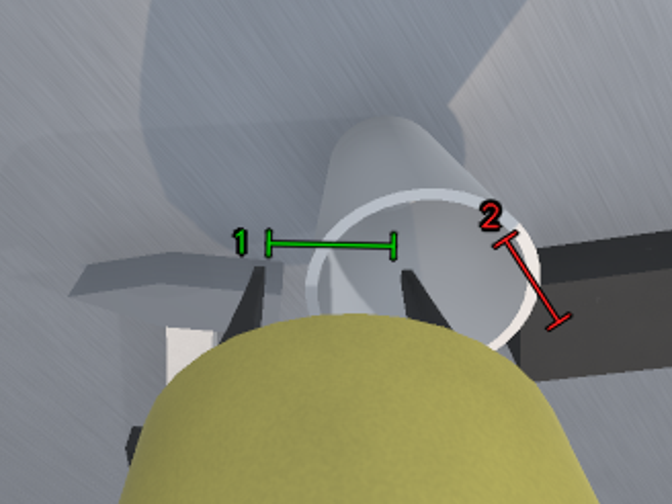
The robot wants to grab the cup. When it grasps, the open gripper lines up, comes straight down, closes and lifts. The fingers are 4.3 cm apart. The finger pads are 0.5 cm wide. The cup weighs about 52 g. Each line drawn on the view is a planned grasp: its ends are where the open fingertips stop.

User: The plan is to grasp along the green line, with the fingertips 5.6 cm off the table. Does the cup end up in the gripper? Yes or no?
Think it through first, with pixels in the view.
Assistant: Open fingertips: (268, 243) and (393, 246)
Way in: clear.
The fingers overlap it by 2.8 cm from their tips.
Width at the pads: 0.5 cm
Once gripped, the pads press on it about 10° from head-on.
Weight: about 52 g
Center of mass: (397, 214), 3.0 cm horizontally from the middle of where it's gripped
The pads can hold that.
Answer: Yes
